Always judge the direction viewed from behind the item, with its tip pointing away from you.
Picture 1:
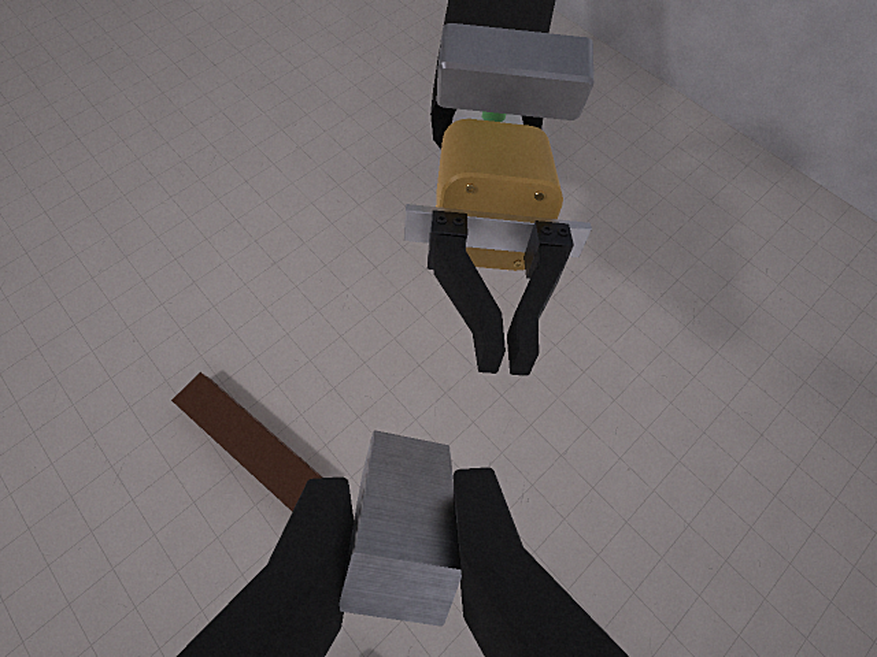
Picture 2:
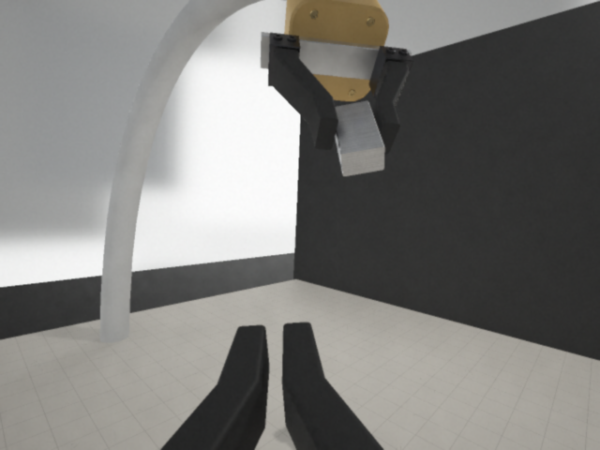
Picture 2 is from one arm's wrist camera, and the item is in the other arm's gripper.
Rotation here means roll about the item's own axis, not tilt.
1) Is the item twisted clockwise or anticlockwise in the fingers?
clockwise

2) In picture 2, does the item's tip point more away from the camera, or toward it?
toward
